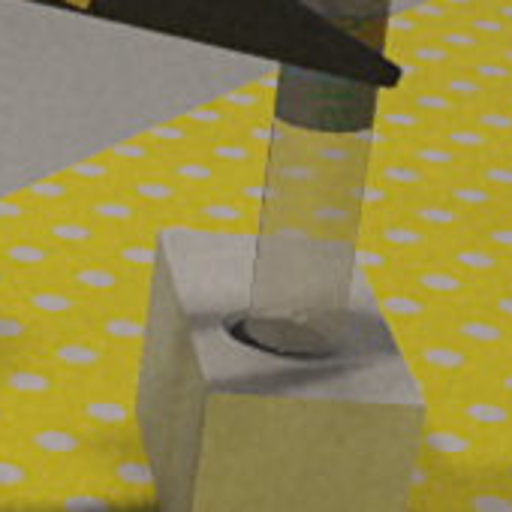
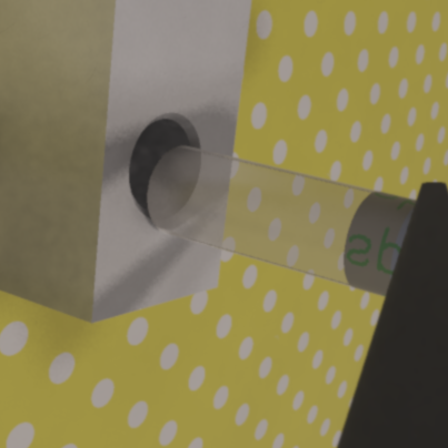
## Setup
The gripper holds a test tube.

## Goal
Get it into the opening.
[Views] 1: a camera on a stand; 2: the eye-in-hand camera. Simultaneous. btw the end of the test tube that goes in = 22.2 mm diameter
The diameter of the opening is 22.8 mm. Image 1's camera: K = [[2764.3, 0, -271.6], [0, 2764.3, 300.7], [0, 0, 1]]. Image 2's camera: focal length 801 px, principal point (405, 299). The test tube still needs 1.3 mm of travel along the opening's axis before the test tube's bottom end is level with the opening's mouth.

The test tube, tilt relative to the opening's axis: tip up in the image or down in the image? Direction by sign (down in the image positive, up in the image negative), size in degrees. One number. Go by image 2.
1

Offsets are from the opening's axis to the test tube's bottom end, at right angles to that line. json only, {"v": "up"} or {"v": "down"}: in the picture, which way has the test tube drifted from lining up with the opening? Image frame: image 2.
{"v": "down"}

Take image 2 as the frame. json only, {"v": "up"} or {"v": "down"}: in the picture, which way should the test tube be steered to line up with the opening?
{"v": "up"}

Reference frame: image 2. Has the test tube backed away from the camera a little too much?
Yes

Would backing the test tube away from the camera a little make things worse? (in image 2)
Yes
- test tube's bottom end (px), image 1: (293, 336)
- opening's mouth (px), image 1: (278, 330)
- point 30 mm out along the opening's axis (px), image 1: (297, 212)
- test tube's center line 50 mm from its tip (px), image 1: (321, 132)
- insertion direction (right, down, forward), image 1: [-0.06, 0.91, 0.41]
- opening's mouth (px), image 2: (167, 167)
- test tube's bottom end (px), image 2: (175, 189)
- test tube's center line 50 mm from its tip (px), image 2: (352, 236)
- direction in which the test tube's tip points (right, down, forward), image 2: [-0.90, -0.26, 0.35]
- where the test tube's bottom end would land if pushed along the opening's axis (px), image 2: (171, 188)
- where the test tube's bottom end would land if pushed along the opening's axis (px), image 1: (292, 341)

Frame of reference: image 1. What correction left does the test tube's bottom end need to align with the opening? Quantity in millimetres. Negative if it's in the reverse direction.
3.5

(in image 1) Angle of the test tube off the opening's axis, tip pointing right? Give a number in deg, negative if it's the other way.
1
